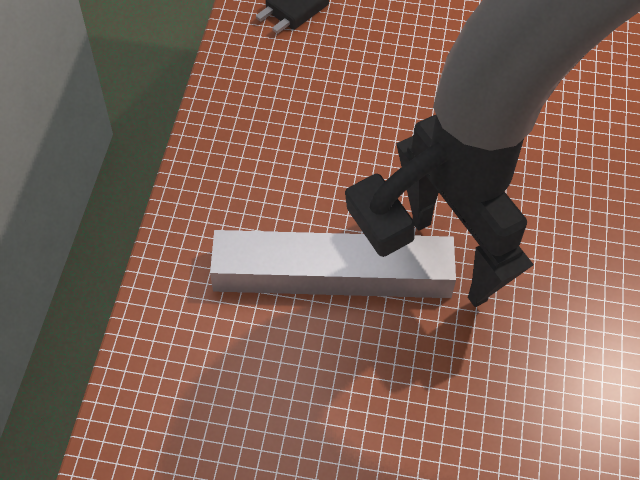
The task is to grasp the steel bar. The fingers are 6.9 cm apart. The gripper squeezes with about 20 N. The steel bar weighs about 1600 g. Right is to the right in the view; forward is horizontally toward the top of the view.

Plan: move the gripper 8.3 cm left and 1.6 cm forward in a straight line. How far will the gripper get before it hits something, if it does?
About 1.5 cm
